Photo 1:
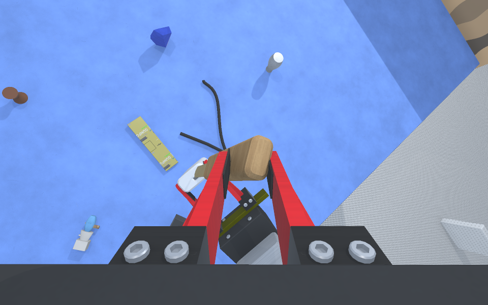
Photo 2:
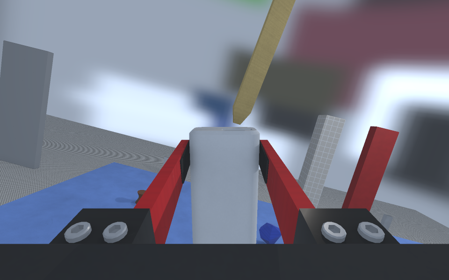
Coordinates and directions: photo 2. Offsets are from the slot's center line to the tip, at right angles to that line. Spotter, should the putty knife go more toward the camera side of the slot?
Yes

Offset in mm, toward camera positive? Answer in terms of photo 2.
-5.5 mm

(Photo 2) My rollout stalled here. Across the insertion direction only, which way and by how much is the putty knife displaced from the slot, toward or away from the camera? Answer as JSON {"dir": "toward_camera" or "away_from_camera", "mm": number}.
{"dir": "away_from_camera", "mm": 5.5}

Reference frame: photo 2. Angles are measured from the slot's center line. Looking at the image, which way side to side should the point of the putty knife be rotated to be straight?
Right

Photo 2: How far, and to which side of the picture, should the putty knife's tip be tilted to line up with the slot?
20° to the right
